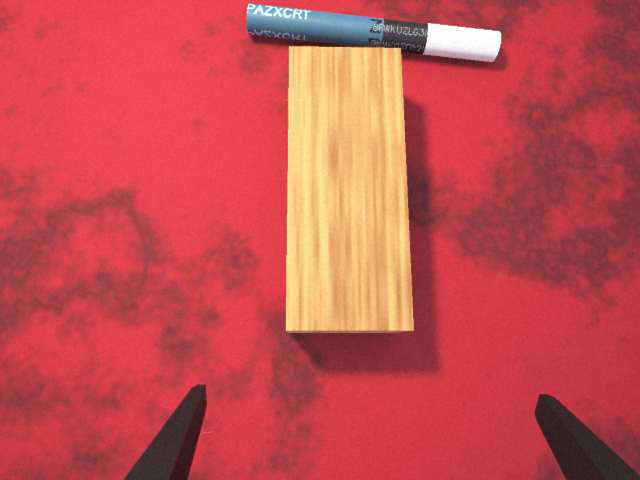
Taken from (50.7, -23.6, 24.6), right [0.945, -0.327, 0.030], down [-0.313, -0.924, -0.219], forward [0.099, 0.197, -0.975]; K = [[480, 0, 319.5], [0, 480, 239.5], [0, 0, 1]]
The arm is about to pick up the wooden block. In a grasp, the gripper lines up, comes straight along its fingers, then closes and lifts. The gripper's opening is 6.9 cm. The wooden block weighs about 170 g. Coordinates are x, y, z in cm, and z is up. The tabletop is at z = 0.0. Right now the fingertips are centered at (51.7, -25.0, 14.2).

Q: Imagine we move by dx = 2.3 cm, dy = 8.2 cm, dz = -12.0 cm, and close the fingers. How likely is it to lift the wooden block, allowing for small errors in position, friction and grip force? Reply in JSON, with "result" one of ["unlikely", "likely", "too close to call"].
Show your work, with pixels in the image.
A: Open fingertips: (253, 189) and (394, 195)
Their height above the table: 2.2 cm
Way in: a finger hits the wooden block at (400, 213).
Answer: {"result": "unlikely"}

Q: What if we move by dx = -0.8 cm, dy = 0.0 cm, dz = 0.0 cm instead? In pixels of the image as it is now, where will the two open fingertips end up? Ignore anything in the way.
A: (170, 407) and (504, 416)
